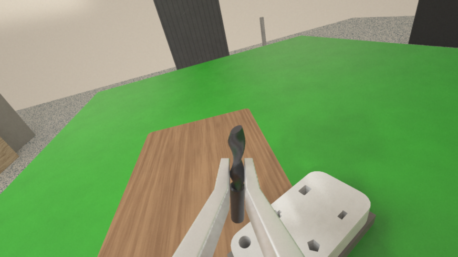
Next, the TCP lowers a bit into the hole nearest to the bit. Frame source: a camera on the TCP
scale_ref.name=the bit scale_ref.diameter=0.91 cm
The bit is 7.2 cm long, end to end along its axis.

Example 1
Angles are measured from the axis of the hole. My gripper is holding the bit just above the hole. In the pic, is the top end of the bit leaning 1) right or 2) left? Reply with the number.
1

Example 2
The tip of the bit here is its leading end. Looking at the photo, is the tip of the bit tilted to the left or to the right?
To the left.

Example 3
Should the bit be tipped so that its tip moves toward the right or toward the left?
Its tip should move toward the right.

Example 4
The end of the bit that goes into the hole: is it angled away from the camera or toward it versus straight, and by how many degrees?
Away from the camera, 3°

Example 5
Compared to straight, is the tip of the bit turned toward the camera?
No
